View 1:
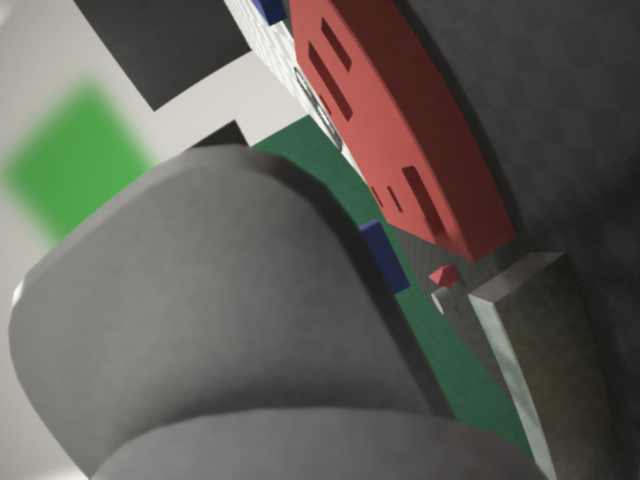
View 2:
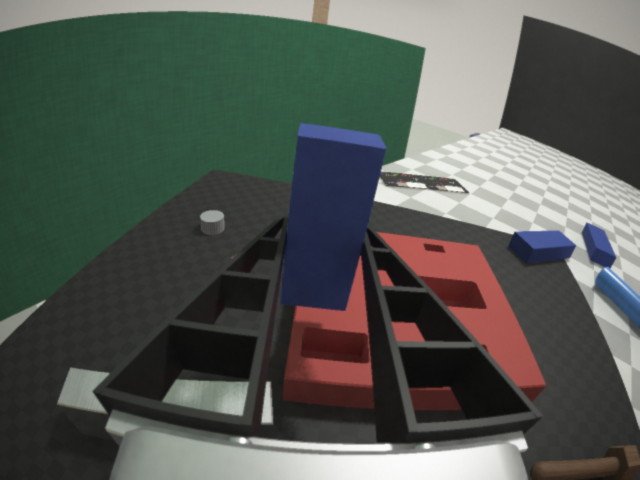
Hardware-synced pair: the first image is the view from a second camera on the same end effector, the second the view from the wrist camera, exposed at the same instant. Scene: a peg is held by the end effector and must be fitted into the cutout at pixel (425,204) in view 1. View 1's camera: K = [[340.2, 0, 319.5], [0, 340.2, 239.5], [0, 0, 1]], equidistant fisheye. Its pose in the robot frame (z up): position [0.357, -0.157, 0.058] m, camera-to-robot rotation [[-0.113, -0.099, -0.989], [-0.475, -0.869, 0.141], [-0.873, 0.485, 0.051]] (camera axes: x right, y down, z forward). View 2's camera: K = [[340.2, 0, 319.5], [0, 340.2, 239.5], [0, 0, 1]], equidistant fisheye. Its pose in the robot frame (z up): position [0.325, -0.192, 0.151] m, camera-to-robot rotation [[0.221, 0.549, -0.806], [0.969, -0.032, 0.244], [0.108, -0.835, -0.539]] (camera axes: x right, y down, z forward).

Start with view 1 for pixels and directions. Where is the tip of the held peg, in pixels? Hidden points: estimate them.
(391,252)
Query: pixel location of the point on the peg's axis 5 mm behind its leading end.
(381,257)
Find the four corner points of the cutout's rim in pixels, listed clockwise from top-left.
(400,168), (414,165), (452,243), (434,236)
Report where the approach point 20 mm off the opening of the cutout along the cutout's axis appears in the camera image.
(383,228)
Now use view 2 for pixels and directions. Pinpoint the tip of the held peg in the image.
(313,294)
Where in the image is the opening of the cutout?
(335,345)
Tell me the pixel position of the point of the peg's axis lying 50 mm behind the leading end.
(329,203)
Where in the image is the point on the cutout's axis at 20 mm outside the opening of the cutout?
(341,317)
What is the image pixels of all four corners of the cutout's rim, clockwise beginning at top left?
(303,326), (367,333), (369,364), (299,356)
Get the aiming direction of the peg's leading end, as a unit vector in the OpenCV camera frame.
[-0.14, 0.82, 0.55]
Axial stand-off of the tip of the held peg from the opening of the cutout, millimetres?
20.0 mm
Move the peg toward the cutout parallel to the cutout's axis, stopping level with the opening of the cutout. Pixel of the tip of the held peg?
(309,322)
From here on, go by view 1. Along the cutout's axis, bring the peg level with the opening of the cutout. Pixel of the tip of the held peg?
(429,230)
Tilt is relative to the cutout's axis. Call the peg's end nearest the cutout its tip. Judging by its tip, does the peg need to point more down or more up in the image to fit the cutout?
up
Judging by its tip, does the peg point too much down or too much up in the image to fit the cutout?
down
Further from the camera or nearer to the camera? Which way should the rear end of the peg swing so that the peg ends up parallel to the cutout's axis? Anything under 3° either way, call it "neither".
neither
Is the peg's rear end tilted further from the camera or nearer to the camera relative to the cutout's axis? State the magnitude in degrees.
Nearer, 1°
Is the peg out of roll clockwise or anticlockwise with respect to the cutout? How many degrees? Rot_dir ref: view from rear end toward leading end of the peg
Anticlockwise, 3°
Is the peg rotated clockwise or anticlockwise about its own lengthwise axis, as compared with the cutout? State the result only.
Anticlockwise
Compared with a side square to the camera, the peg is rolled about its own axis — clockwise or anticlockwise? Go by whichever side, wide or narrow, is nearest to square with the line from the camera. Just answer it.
Clockwise
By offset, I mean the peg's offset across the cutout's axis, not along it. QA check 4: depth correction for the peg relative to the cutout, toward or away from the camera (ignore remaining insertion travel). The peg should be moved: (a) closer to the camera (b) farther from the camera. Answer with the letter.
a
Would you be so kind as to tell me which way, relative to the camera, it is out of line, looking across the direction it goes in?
Away from the camera
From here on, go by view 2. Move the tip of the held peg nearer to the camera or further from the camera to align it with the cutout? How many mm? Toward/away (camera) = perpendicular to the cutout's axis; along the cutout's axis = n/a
Nearer, 12.1 mm
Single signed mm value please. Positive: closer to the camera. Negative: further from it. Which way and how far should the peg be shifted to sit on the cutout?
12.1
